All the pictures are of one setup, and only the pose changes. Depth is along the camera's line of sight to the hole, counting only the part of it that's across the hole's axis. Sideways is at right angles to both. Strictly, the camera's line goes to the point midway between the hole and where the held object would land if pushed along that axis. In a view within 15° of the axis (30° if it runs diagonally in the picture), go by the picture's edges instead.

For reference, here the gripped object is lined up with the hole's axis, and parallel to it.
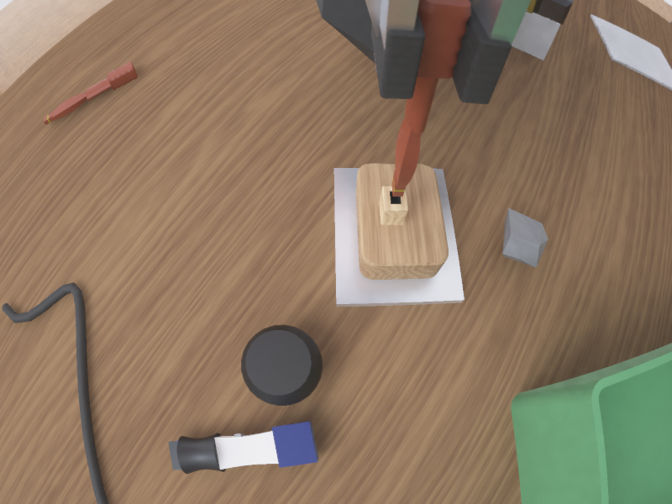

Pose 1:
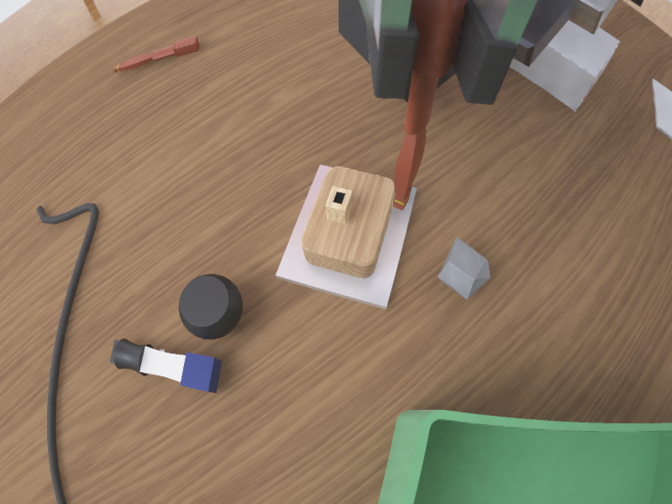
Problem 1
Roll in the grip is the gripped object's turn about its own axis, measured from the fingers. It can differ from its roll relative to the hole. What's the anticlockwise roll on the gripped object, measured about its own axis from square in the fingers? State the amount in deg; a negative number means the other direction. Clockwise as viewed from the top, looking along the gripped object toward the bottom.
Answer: -31
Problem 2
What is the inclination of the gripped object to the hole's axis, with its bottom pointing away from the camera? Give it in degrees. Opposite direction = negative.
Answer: -6
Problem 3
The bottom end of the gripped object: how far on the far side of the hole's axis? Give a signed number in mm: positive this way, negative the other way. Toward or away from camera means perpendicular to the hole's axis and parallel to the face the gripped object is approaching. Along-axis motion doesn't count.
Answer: -13.0
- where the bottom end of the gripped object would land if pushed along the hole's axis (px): [394, 232]

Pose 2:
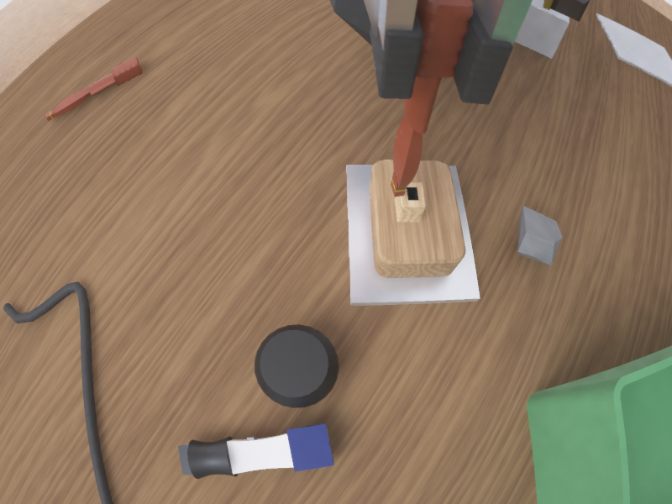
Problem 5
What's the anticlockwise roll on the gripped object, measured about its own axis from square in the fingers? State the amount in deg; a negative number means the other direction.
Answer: 9
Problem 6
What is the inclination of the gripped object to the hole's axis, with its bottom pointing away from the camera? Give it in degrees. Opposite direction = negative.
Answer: 0
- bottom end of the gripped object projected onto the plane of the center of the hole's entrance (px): [396, 192]

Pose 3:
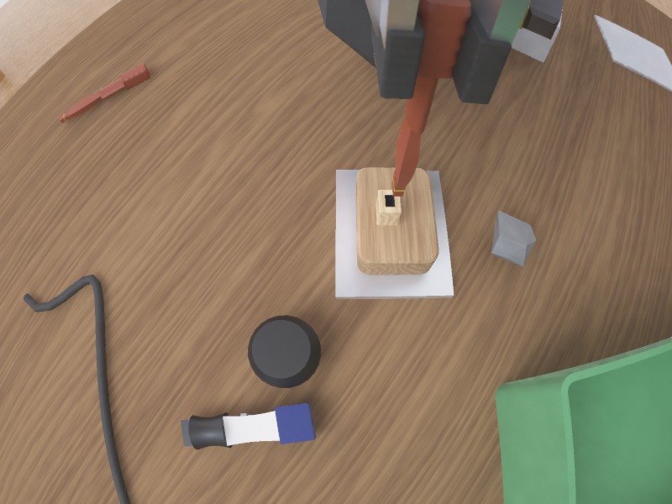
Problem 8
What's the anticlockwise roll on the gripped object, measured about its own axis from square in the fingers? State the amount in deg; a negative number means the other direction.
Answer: 0
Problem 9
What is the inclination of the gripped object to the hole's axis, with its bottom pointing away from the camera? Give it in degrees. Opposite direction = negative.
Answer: -2
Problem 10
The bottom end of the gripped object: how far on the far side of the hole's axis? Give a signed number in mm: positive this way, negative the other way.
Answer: -4.2
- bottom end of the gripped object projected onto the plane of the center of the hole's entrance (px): [391, 211]

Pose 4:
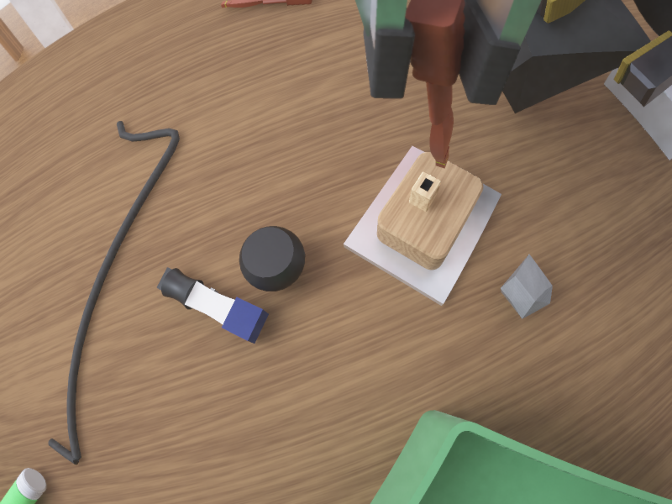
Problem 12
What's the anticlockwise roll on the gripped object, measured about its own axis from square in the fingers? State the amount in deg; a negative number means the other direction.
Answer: -24
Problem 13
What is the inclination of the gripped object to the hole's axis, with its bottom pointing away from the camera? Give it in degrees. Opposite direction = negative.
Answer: 12
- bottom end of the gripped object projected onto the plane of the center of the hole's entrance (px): [435, 185]

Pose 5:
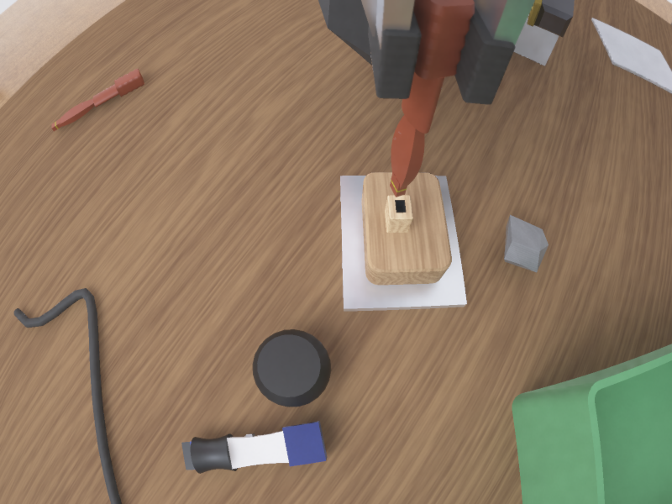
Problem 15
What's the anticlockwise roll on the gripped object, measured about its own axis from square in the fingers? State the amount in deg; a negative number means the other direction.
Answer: 19
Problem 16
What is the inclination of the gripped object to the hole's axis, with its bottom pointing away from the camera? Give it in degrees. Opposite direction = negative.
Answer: 0
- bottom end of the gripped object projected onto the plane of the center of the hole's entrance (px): [393, 205]

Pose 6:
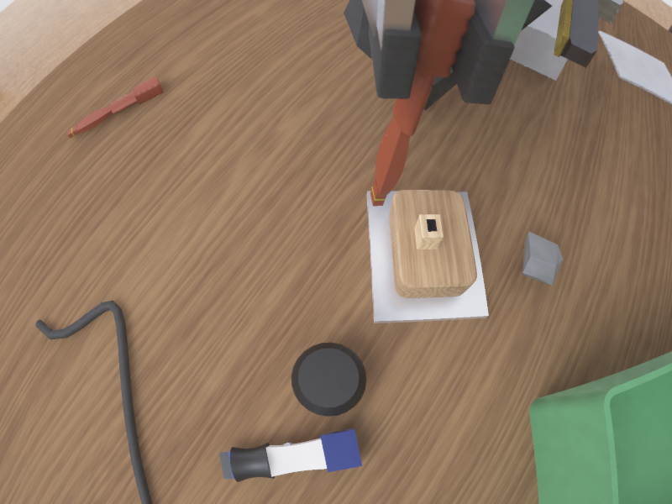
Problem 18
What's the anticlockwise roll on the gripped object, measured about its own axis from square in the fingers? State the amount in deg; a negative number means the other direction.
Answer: 6
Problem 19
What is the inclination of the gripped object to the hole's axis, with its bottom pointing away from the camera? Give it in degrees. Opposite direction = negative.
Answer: -7
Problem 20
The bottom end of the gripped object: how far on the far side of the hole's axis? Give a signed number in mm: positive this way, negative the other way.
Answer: -8.5
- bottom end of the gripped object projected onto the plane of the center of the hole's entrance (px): [371, 226]
